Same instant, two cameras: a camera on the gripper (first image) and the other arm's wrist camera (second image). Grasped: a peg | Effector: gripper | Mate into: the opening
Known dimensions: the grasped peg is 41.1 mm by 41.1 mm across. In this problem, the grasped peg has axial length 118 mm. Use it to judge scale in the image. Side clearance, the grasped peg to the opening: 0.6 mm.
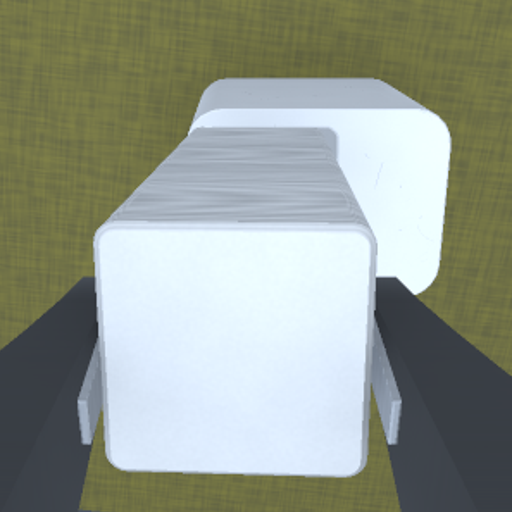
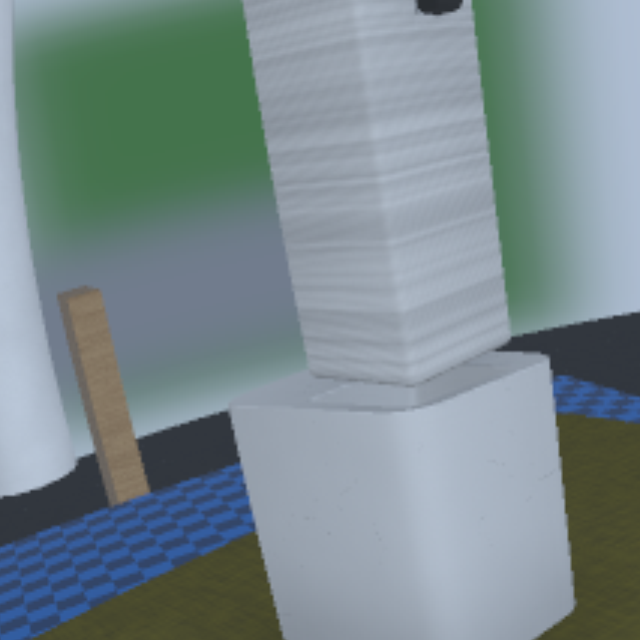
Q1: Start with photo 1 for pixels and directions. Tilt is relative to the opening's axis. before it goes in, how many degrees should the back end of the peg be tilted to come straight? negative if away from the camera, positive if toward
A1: -4°
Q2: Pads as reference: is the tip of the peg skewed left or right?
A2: Right
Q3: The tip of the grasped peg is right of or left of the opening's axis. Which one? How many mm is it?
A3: Left, 4.2 mm
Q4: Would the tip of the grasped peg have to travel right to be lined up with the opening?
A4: Yes
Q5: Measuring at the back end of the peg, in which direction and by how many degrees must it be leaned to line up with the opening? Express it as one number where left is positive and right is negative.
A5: -2°
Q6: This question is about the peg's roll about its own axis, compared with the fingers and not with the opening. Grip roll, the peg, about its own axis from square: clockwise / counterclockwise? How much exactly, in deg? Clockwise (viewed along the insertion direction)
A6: 0 degrees
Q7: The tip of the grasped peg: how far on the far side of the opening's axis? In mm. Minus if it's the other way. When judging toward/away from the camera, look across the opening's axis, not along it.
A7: -2.9
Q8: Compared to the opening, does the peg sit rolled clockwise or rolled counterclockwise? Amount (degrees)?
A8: 0 degrees
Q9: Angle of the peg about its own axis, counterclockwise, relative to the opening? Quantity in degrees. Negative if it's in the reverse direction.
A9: 0
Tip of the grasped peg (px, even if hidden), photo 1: (256, 192)
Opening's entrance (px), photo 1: (270, 193)
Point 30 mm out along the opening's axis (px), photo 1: (274, 222)
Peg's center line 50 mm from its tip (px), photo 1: (250, 235)
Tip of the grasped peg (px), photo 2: (411, 358)
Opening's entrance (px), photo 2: (409, 382)
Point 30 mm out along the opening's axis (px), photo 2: (393, 278)
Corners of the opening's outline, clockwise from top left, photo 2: (303, 401), (407, 361), (515, 366), (411, 407)
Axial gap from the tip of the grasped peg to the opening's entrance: 7.7 mm
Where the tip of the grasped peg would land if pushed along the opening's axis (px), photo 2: (415, 385)
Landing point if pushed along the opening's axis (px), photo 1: (256, 186)
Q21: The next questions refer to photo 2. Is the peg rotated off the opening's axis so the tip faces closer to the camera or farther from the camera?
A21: Farther
